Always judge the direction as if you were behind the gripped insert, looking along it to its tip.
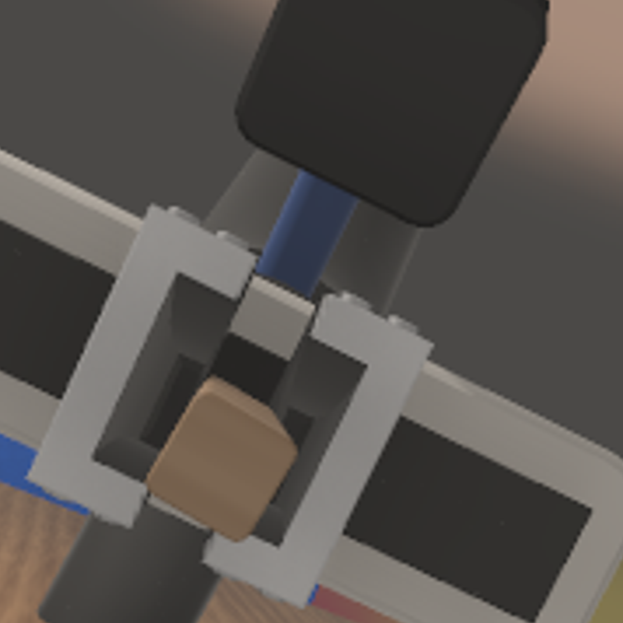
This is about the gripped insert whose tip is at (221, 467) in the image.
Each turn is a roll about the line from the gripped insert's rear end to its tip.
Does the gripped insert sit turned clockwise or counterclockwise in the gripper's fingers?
Counterclockwise
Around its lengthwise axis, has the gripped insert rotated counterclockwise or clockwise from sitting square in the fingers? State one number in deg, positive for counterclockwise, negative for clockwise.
5
